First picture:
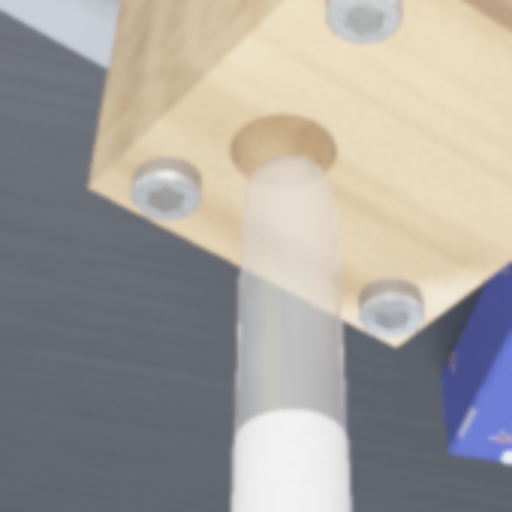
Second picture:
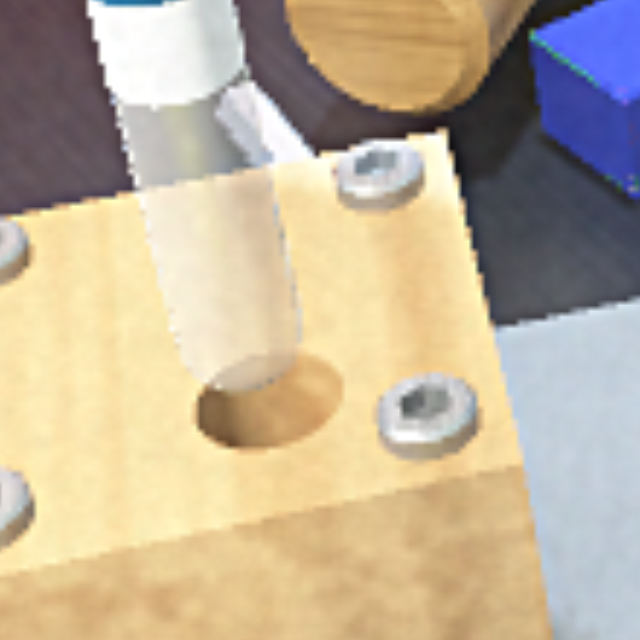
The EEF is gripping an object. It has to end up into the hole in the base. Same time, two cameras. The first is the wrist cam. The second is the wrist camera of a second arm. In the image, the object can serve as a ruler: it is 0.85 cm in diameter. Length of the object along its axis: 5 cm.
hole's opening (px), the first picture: (283,151)
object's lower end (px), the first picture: (289,166)
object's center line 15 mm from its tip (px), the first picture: (290,318)
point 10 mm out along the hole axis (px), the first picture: (282,245)
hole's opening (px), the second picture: (269,399)
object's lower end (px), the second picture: (250,376)
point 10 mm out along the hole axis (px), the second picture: (242,283)
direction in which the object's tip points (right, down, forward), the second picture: [0.10, 0.84, 0.53]
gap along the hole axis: 2.3 mm
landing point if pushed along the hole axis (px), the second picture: (256,402)
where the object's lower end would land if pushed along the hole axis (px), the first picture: (289,146)
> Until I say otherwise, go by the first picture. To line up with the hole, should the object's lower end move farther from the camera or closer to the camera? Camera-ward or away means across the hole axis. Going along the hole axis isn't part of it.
farther
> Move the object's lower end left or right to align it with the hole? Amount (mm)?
0.5 mm left
